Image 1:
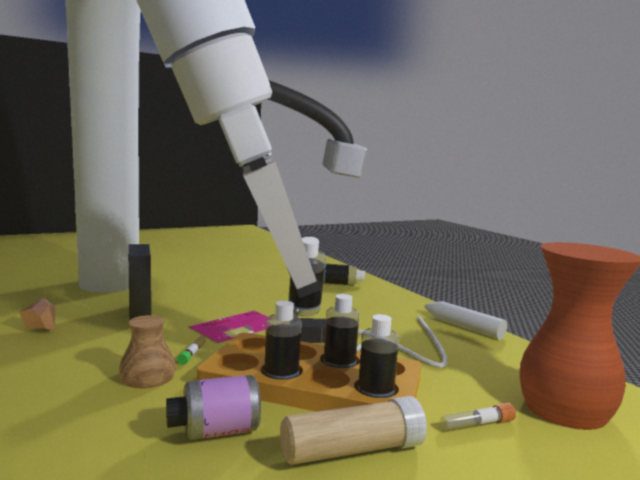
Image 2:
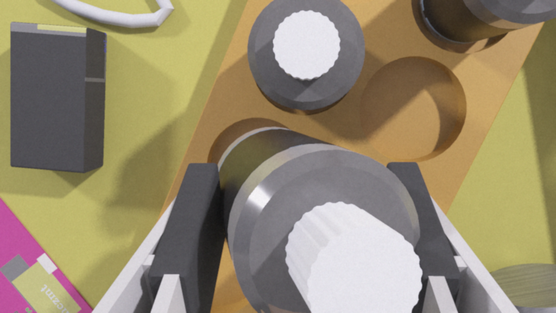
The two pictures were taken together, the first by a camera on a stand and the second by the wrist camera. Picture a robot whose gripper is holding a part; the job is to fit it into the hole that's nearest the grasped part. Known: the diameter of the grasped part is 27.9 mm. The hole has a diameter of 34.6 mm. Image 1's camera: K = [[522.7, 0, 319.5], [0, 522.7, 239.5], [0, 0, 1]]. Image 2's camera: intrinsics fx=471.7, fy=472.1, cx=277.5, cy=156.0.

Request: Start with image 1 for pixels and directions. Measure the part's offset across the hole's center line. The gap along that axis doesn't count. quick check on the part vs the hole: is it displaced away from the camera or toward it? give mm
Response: toward the camera, 7 mm
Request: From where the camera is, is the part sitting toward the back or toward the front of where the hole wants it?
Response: front
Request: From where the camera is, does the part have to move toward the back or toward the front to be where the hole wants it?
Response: back
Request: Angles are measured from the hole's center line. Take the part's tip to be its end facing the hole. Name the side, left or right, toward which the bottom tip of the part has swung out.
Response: left
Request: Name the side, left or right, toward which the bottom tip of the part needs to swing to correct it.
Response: right
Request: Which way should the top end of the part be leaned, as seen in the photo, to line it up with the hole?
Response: Left
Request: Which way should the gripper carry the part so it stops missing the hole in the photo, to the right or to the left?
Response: It should carry it to the left.
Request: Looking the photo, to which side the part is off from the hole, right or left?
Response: Right
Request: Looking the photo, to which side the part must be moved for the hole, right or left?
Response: Left
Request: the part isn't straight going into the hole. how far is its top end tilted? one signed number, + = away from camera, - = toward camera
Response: -13°
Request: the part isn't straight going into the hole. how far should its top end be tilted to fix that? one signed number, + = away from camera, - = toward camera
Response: +13°
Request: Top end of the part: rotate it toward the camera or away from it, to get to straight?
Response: Away
